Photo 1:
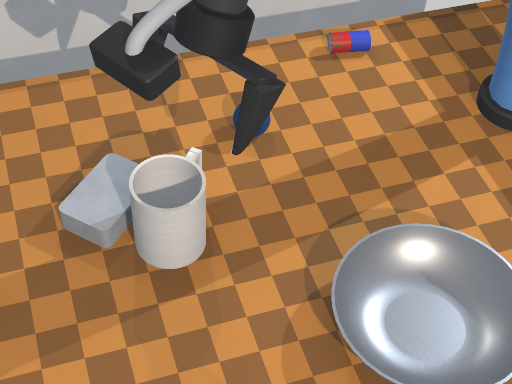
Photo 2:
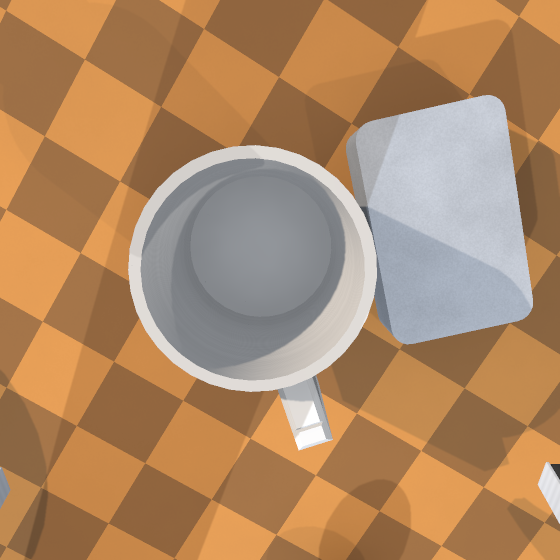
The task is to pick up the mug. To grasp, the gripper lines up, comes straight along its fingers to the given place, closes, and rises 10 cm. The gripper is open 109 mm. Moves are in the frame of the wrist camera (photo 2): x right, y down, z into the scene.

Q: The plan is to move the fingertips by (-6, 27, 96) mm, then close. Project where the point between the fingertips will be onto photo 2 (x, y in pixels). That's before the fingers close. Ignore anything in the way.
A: (263, 446)

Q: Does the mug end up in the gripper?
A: No

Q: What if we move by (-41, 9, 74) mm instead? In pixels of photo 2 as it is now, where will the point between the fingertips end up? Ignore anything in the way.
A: (162, 417)

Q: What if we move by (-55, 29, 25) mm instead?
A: (61, 550)

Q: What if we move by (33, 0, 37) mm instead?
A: (395, 423)

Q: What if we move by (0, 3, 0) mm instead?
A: (275, 490)

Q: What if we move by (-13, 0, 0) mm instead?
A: (211, 475)

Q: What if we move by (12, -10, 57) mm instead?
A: (314, 372)

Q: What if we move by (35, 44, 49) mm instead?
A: (392, 555)

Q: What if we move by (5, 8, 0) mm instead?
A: (298, 516)
